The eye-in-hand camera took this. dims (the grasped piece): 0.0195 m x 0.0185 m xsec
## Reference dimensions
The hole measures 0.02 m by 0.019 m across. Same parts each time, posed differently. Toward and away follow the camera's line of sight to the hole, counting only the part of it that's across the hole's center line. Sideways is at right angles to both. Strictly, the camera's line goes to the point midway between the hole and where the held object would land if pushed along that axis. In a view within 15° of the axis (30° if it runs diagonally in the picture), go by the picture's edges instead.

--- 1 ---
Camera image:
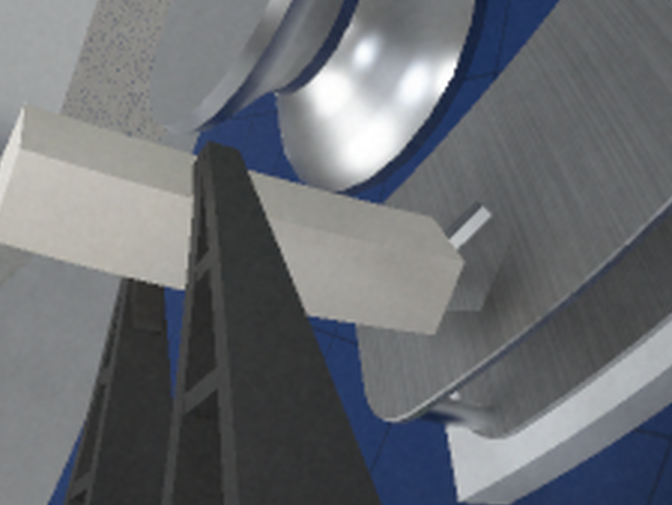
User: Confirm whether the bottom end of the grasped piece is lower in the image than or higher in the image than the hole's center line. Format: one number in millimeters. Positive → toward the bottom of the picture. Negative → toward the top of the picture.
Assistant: 5
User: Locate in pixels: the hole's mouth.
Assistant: (464, 260)
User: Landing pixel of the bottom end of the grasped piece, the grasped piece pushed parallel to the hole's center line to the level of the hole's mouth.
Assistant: (453, 290)
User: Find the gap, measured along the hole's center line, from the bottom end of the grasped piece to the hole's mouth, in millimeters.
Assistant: 7

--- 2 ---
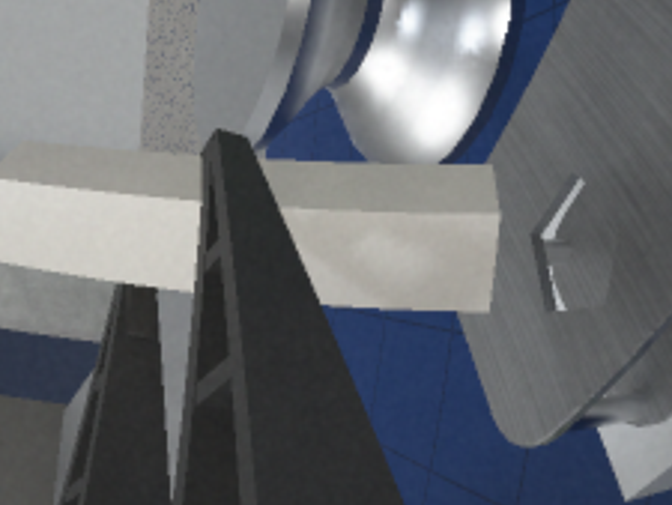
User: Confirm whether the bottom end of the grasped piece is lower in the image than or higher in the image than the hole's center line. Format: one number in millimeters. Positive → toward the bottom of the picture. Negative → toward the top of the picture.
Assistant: 0
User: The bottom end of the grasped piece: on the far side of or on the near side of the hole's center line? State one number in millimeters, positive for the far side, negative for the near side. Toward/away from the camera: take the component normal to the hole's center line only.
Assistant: 0
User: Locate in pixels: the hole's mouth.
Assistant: (573, 247)
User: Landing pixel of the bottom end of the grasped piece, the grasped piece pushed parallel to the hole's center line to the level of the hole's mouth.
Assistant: (574, 246)
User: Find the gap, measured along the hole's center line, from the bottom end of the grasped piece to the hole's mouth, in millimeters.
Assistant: 15

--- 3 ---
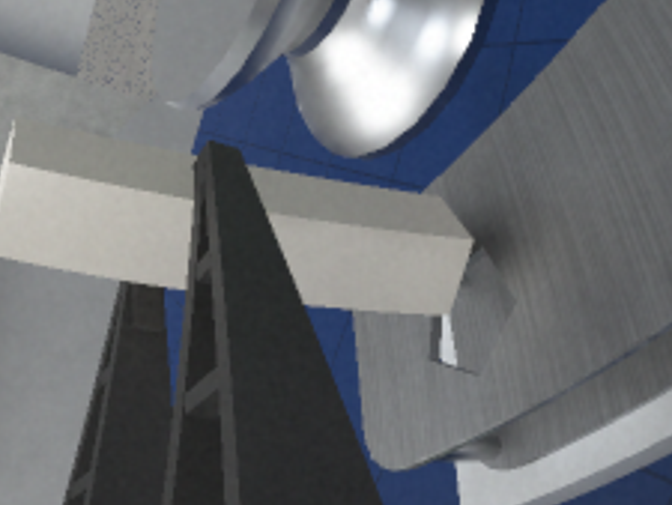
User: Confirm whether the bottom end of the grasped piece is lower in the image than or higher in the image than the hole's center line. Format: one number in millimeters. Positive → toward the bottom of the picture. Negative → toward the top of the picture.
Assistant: -7
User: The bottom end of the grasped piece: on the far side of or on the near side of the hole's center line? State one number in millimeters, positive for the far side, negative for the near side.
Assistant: 6
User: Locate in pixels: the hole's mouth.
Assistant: (467, 314)
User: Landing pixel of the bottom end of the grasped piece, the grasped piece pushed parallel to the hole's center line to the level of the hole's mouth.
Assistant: (452, 264)
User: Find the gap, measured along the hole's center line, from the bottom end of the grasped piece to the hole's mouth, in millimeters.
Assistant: 4

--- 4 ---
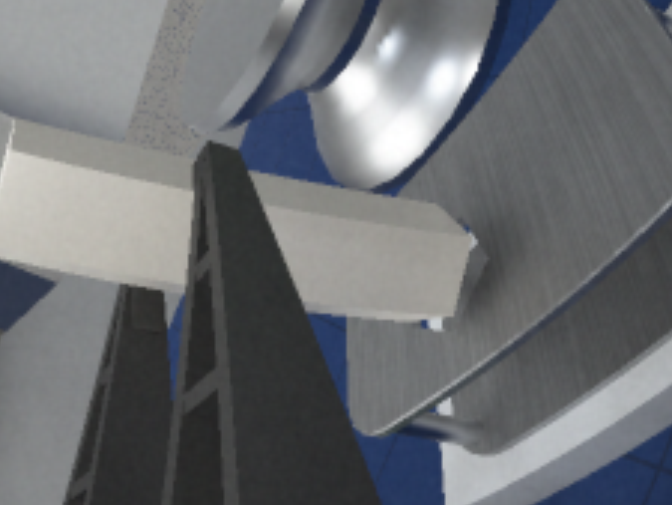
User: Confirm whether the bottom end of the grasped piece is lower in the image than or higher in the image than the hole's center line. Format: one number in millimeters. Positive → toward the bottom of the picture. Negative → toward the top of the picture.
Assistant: -1
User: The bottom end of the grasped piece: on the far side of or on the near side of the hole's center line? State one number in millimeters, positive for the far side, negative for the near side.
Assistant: -2
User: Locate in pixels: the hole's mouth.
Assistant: (445, 278)
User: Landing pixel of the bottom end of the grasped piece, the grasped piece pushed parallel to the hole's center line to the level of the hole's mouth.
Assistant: (454, 273)
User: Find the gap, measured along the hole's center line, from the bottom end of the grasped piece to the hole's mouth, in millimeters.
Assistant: 4

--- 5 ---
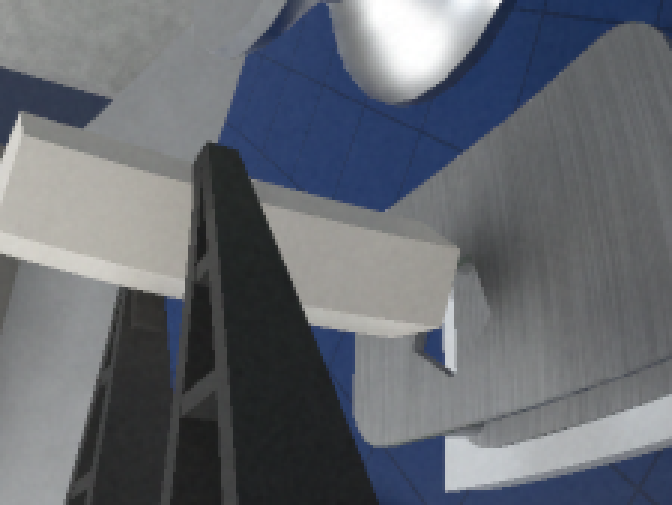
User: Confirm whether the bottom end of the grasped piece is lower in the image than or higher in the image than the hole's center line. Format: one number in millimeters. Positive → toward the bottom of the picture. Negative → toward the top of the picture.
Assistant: -5
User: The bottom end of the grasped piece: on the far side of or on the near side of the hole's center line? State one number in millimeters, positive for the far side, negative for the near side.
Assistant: 1
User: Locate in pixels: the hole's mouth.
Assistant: (449, 314)
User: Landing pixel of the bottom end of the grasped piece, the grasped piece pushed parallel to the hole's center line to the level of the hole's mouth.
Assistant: (449, 286)
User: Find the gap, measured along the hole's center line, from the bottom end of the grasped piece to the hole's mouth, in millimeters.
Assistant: 6

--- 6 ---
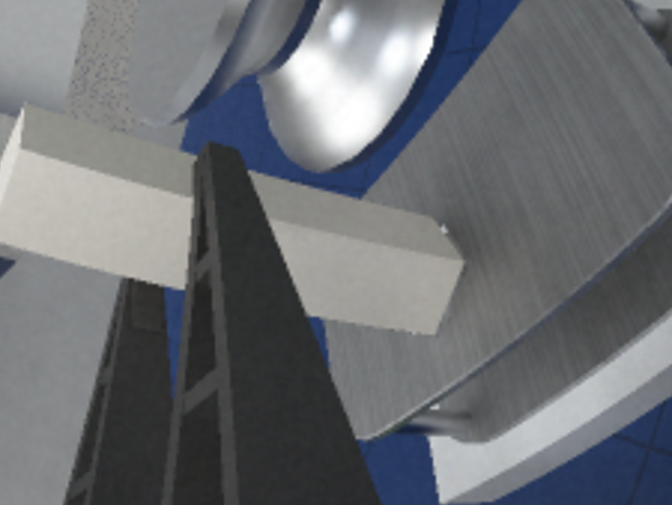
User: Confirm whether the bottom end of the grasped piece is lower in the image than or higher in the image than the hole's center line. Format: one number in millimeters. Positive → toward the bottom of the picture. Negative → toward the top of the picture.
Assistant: 0
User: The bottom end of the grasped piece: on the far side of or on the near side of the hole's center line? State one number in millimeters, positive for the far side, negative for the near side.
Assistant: 0
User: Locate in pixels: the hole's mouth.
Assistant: (426, 281)
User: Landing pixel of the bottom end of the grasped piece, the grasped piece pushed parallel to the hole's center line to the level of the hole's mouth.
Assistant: (426, 281)
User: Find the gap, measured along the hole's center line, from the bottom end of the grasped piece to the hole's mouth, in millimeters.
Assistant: 1

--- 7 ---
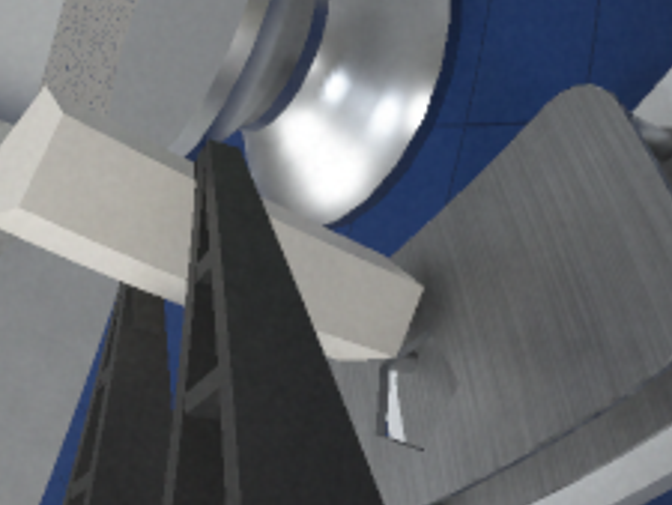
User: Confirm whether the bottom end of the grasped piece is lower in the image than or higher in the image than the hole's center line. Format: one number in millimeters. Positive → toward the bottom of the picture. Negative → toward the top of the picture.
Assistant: -12
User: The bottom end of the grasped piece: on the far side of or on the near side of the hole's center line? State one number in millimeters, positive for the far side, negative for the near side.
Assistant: 9
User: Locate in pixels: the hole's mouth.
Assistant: (412, 392)
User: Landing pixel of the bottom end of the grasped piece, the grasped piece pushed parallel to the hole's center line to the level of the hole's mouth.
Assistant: (395, 315)
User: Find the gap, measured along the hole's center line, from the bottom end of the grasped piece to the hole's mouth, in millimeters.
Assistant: 5

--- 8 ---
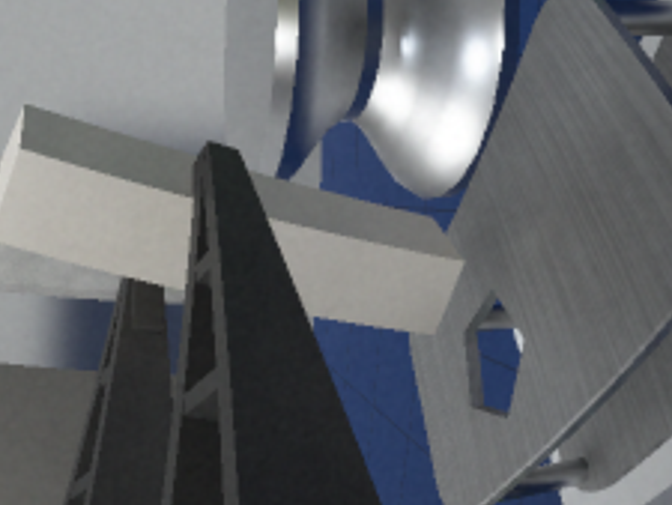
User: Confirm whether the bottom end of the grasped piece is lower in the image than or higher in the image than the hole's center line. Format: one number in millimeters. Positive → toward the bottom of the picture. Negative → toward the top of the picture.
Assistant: -13
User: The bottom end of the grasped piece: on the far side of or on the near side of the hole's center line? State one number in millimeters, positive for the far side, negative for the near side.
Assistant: 9
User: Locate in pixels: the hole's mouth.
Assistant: (490, 357)
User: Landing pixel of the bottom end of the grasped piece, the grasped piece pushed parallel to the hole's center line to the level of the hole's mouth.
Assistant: (463, 277)
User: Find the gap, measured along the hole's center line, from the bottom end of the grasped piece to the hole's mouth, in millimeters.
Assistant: 7
